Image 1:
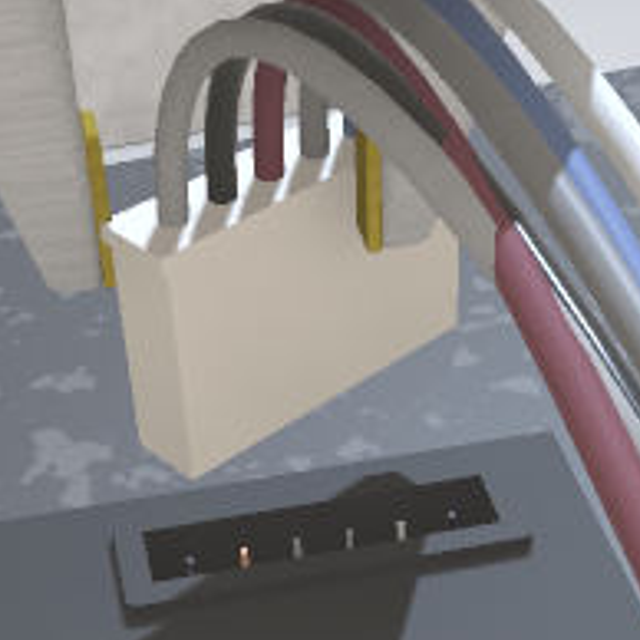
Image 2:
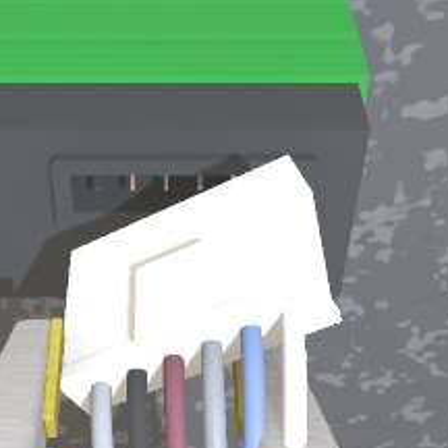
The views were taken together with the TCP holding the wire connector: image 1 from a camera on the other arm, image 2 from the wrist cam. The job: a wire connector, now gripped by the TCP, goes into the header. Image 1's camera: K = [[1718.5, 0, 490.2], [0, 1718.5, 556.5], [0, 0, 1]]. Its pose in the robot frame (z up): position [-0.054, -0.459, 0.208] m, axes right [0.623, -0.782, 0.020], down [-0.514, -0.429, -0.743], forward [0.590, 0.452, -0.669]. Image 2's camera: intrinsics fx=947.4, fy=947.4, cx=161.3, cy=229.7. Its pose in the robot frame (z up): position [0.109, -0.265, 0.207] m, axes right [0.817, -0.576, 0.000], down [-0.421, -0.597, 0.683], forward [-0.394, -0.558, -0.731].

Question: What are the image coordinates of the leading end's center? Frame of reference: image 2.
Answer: [188, 220]
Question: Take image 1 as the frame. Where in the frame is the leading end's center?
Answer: [306, 383]
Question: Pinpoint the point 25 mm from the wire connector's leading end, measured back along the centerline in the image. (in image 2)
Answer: [192, 342]
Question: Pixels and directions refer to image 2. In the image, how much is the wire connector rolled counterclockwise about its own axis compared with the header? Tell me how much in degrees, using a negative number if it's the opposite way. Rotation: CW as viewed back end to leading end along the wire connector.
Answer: +31
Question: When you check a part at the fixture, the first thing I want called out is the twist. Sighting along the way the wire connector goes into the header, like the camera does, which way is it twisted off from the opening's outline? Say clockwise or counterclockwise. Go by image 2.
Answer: counterclockwise
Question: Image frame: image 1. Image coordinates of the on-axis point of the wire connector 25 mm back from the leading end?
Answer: [293, 180]
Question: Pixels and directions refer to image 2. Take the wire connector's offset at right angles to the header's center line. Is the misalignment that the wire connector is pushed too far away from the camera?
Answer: No
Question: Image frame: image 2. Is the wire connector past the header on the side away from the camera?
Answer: No
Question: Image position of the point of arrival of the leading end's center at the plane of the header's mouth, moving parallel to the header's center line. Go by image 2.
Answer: [186, 162]
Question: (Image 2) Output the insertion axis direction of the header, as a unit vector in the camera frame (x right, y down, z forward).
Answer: [0.00, -0.68, 0.73]
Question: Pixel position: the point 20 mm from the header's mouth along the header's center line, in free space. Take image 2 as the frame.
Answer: [185, 276]
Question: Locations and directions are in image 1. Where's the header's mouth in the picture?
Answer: [322, 526]
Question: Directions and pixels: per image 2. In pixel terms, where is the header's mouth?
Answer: [183, 194]
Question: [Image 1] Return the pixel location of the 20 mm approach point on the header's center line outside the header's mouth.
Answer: [313, 382]
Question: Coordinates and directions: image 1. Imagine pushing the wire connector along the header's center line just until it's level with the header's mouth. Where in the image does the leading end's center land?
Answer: [312, 487]
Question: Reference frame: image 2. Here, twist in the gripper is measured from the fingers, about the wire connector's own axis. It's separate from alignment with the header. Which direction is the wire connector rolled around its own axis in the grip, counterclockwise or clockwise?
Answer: Counterclockwise
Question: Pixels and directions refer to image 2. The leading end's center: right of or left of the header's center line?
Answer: Right
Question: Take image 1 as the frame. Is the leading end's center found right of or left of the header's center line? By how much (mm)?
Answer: Left, 0.8 mm
